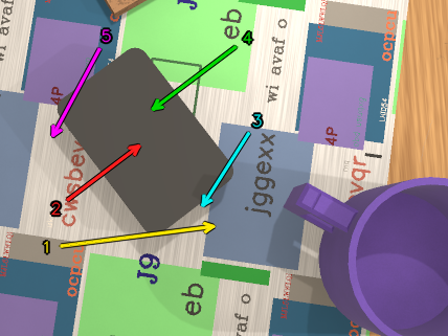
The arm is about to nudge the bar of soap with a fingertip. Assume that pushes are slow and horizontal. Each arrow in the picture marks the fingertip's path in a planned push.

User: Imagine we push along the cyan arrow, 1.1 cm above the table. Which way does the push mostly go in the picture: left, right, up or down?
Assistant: down

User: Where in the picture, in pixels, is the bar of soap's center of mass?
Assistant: (145, 142)

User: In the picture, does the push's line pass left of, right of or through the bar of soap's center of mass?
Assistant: Right of it

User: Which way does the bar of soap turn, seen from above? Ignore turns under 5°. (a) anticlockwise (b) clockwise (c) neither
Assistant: b
